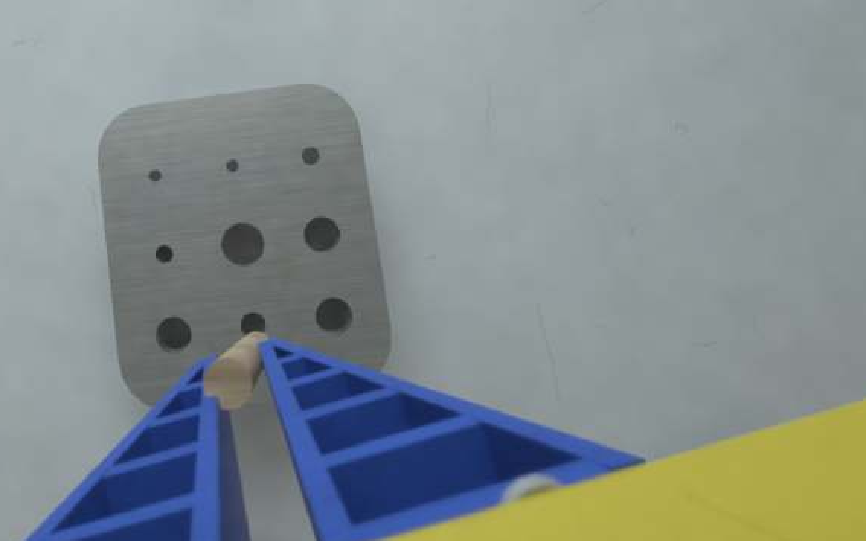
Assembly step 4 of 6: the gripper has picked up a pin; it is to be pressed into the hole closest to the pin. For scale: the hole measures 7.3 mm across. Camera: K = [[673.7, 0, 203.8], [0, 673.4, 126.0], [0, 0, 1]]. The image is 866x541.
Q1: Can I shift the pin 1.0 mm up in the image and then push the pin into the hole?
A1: Not yet. That move goes the wrong way. Tilt the pin's tail end 4.9° right and 6.8° down in the image, pivoting on its leading end. Shift the pin 1.0 mm down in the image. Then guide it straight in.
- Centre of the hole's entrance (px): (253, 325)
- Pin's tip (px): (256, 346)
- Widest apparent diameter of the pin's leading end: 31 px
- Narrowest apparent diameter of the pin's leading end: 30 px

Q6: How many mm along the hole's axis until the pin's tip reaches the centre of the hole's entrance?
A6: Can't tell exactly from nearly end-on: roughly 22 to 43 mm. A side view would help.
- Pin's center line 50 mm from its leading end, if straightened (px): (263, 411)
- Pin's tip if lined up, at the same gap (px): (255, 351)
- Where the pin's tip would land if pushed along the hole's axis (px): (254, 322)
